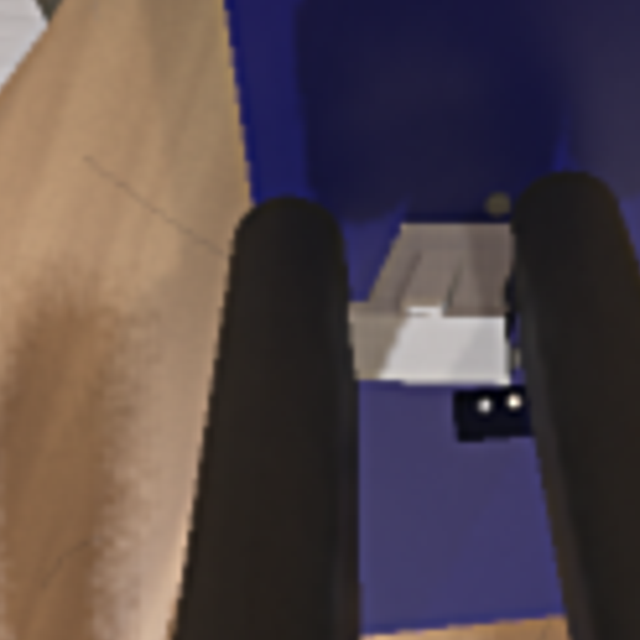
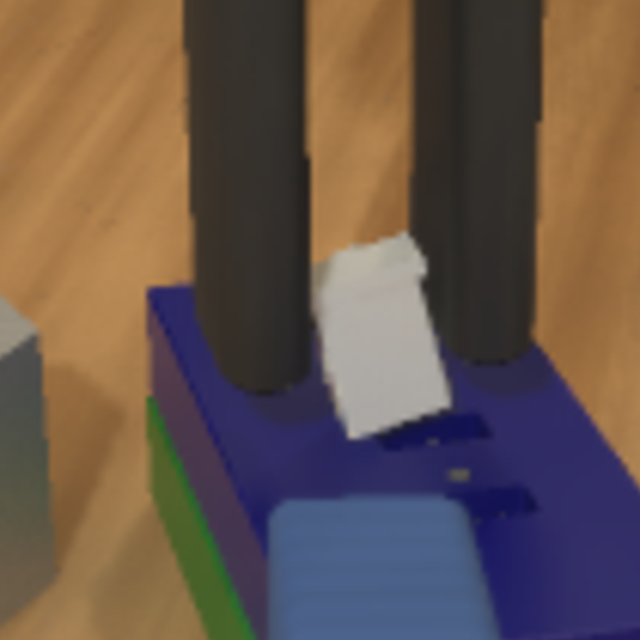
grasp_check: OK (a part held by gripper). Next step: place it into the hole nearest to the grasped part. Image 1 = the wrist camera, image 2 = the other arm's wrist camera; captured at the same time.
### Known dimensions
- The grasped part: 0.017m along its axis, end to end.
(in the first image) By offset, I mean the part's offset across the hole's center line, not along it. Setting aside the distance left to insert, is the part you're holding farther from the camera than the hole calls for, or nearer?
Nearer

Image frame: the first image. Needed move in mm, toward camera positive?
-2.3 mm

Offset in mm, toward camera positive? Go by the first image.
2.3 mm

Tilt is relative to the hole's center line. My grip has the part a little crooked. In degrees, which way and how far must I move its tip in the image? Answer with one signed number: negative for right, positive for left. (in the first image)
13.4°

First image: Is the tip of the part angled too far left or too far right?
Too far right

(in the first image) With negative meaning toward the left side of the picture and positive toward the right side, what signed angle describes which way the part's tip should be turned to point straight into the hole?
-13.4°

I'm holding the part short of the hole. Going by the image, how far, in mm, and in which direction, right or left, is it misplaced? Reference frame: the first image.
2.9 mm, left
